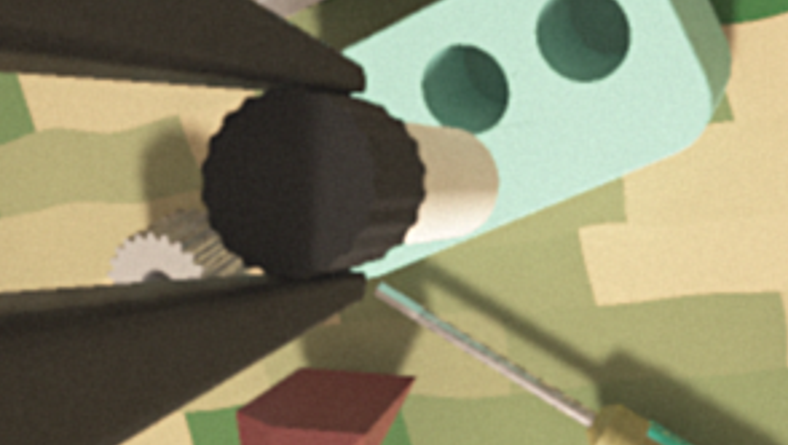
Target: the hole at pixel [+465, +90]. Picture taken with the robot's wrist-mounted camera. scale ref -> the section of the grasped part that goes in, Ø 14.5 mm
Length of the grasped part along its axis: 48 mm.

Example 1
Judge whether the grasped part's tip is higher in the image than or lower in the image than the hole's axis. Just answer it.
Lower
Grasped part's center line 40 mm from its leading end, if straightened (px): [312, 303]
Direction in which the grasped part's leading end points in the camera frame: [0.25, 0.00, 0.97]
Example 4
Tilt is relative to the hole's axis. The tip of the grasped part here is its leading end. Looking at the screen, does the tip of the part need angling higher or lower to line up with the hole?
Higher
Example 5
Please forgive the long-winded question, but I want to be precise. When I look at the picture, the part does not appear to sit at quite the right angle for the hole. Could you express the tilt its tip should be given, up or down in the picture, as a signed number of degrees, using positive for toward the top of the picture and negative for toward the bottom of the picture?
+18°
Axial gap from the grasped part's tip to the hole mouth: 32.6 mm
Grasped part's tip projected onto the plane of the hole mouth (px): [520, 119]
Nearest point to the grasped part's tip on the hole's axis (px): [383, 146]
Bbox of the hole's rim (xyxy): [421, 43, 509, 135]
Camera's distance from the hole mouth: 18.1 cm
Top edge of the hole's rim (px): [464, 43]
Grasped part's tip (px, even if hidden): [449, 182]
